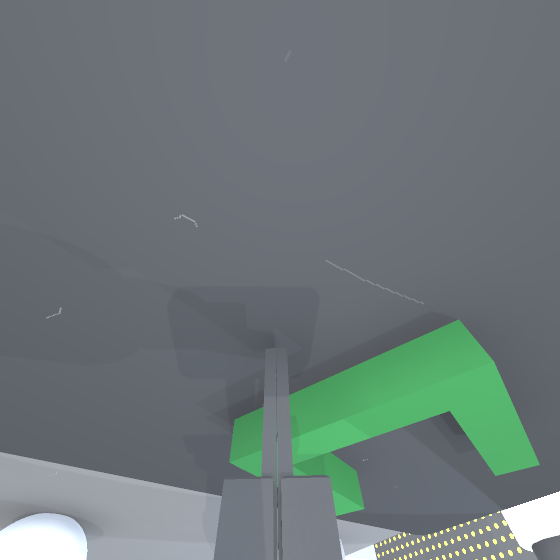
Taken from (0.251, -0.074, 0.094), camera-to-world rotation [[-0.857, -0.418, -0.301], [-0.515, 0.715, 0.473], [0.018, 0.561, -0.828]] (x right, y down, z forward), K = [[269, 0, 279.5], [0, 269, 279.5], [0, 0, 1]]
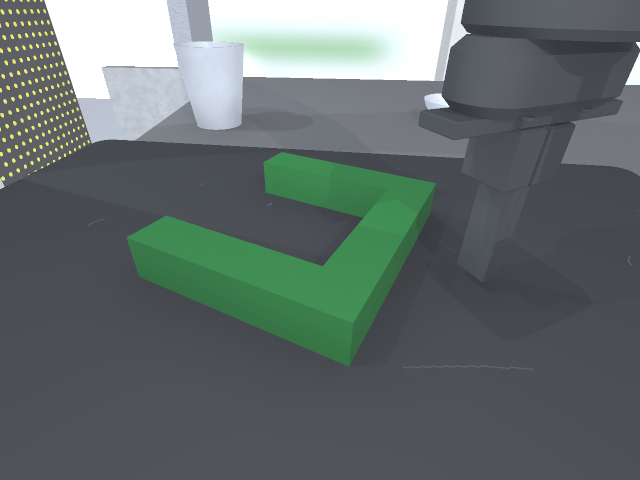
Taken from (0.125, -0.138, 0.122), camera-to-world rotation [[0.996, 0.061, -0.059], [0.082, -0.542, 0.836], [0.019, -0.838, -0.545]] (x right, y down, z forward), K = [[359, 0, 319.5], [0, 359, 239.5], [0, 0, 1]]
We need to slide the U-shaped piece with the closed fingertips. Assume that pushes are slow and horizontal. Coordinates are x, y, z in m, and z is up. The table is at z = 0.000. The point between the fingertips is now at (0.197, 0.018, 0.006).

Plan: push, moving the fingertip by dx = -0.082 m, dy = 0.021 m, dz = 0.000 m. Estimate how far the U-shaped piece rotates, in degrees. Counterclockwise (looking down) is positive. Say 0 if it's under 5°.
0

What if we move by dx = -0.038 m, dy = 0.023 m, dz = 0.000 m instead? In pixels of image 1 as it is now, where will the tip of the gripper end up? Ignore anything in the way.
(312, 403)

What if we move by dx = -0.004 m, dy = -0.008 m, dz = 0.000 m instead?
(292, 351)
